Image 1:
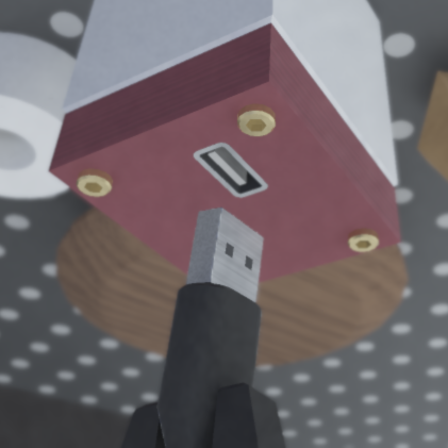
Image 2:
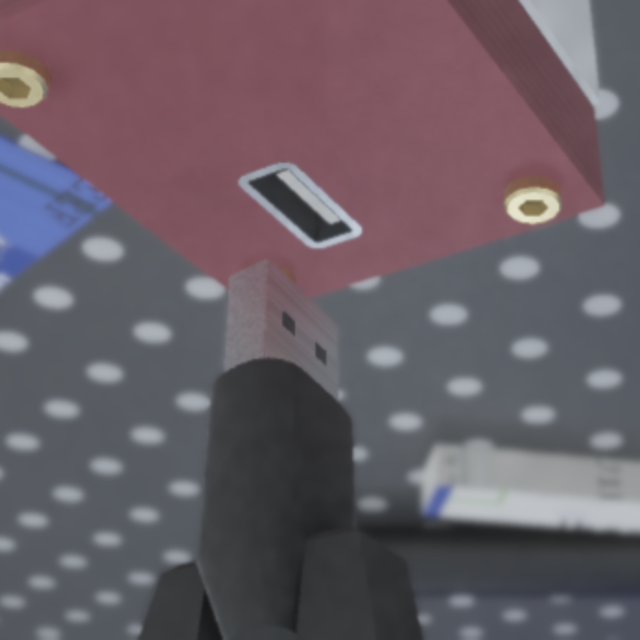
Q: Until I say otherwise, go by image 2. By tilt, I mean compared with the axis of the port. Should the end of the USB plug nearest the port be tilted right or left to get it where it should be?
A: right

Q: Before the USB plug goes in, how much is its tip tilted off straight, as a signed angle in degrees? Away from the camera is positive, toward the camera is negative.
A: +10°

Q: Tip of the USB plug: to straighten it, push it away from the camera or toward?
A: Toward

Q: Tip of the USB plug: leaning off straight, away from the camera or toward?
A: Away

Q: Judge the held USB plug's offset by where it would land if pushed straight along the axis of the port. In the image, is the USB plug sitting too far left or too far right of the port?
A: Left

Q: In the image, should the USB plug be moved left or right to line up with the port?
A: Right
